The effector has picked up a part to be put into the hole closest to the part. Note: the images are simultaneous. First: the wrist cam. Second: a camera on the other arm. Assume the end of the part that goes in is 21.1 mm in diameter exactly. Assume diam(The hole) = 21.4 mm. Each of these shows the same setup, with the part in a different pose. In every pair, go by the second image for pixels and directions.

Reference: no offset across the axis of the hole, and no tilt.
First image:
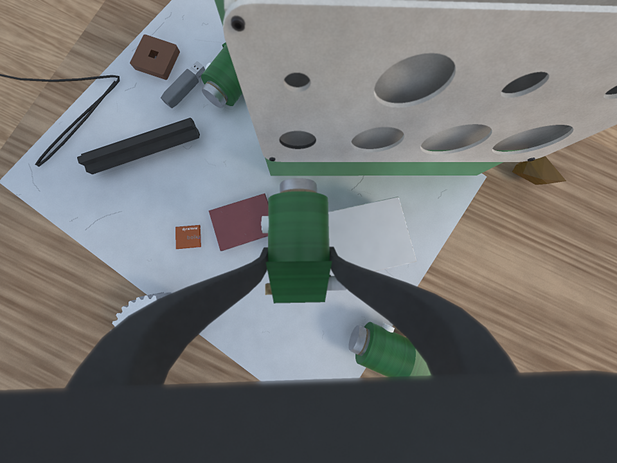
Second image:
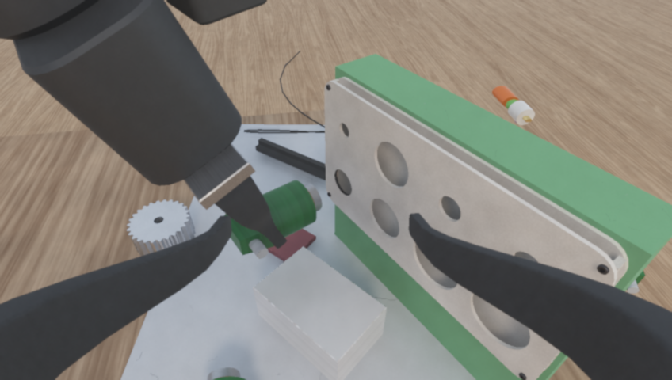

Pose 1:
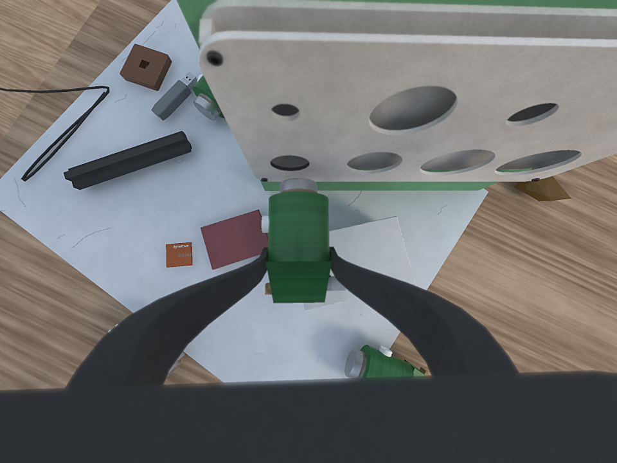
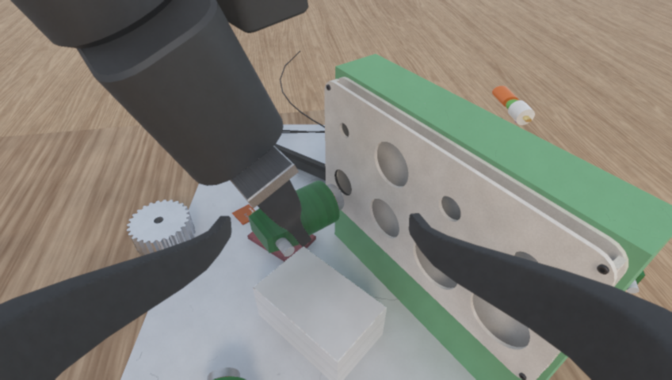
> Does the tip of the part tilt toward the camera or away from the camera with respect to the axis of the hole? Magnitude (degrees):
toward, 0.2 deg
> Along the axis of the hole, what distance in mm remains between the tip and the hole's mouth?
9.8 mm
